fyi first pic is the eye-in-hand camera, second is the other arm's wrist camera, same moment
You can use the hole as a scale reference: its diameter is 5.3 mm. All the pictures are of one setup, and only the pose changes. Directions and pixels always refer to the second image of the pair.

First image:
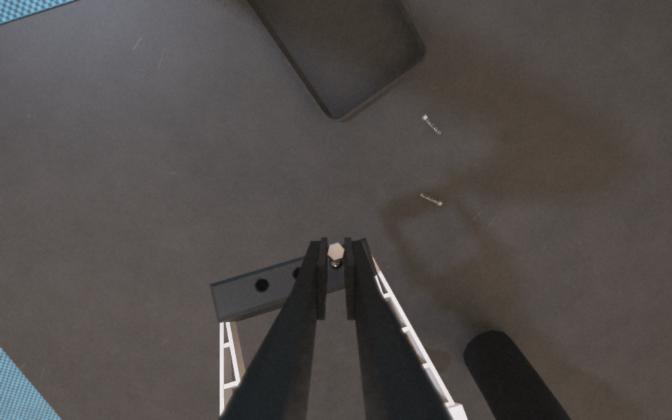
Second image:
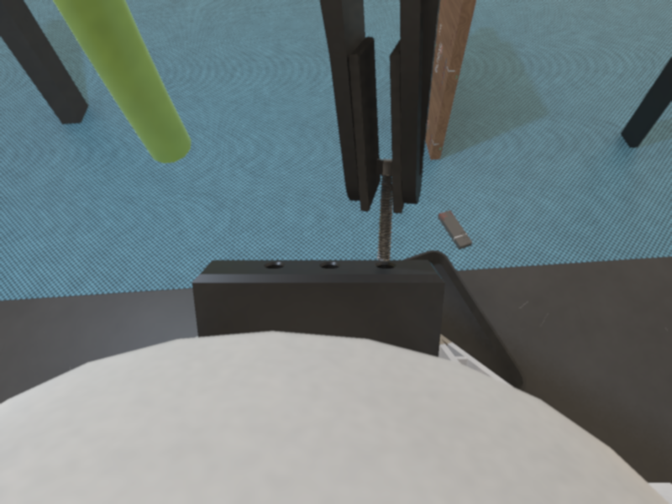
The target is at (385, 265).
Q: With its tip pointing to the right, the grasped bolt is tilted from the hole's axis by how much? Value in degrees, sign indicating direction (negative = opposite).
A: -1
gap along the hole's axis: 2 mm

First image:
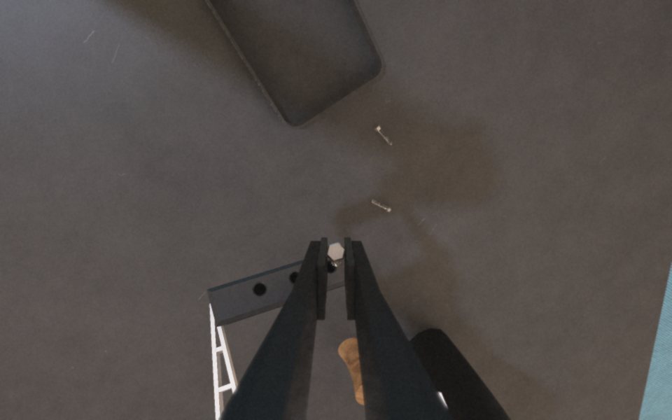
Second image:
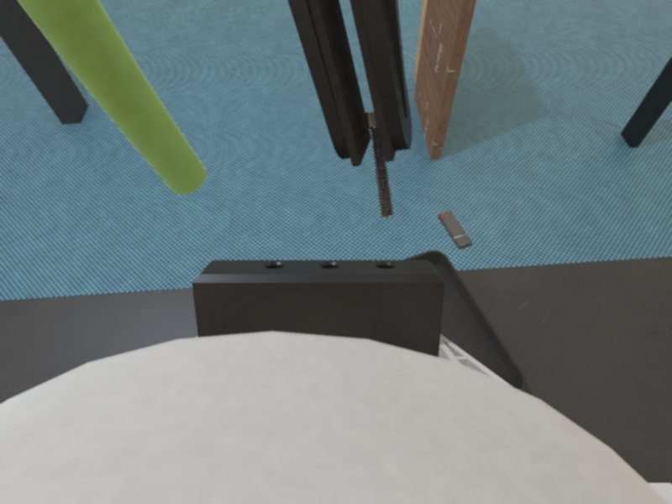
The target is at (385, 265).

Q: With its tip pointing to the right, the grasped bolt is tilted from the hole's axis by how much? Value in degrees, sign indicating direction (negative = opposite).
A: 10
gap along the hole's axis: 15 mm

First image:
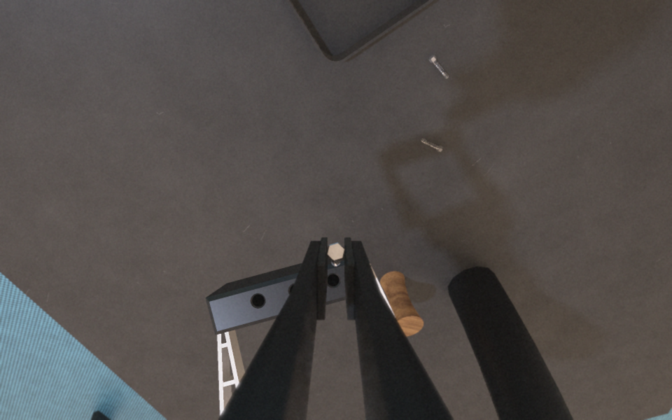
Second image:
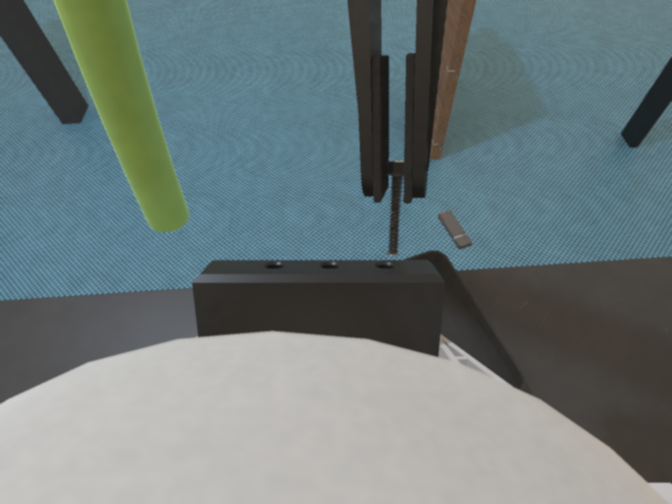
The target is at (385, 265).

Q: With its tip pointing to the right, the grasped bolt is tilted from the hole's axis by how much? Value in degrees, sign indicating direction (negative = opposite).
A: -1
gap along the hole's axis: 1 mm

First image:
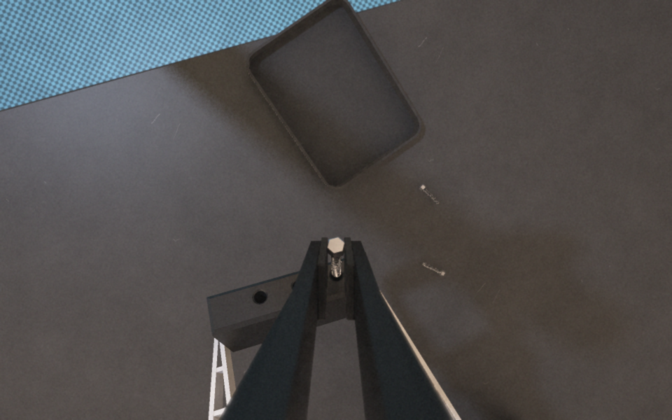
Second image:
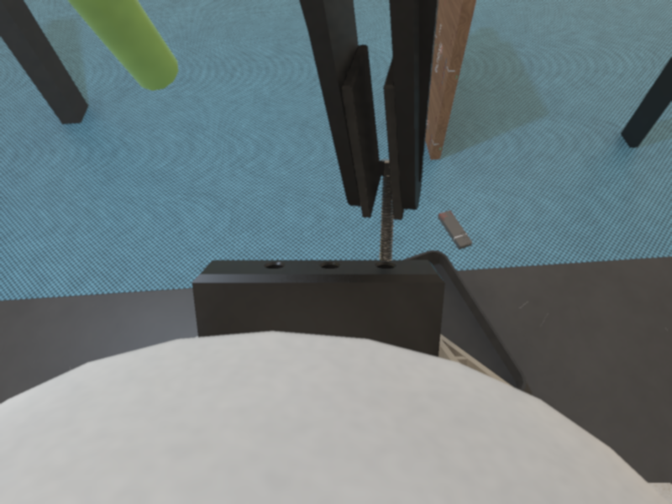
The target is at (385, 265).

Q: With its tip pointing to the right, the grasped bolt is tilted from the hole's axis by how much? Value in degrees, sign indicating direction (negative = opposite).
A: 0
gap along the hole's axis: 2 mm
